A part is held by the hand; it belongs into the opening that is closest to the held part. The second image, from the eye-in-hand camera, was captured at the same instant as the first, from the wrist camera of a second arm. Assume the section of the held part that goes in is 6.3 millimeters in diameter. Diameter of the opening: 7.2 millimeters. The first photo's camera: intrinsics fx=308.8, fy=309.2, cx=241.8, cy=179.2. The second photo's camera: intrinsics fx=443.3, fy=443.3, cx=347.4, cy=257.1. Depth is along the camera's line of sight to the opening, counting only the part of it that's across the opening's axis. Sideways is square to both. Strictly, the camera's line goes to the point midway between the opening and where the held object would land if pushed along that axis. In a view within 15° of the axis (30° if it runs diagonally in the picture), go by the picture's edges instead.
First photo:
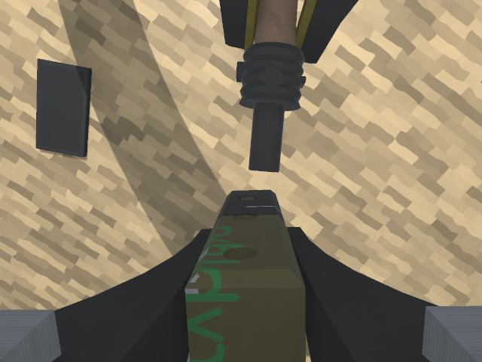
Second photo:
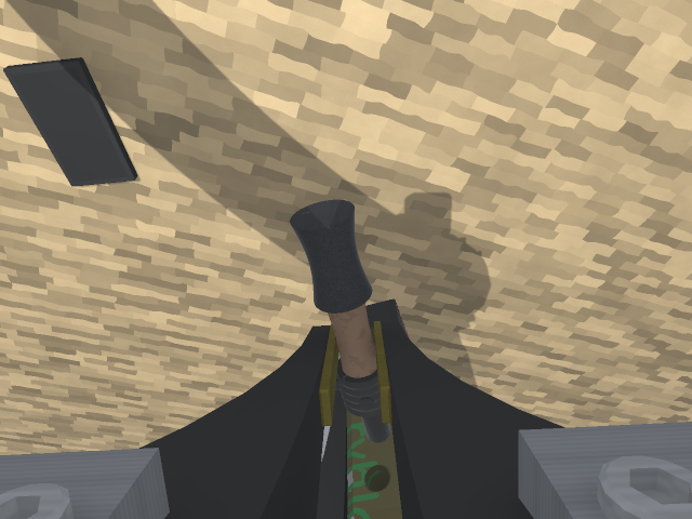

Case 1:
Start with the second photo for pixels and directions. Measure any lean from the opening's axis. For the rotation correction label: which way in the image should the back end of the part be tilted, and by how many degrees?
Left, 8°
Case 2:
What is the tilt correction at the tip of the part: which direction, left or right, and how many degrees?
Right, 8°
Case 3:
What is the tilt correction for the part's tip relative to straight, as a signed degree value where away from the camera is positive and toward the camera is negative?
+3°
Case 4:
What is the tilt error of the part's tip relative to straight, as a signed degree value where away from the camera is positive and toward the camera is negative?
-3°
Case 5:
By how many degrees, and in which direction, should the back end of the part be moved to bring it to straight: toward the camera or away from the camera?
3°, toward the camera
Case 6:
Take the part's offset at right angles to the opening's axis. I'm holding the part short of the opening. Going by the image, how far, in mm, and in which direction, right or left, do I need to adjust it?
5.8 mm, left
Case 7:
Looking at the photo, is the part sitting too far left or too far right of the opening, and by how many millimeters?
Too far right, 5.8 mm
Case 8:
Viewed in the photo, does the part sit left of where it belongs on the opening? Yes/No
No
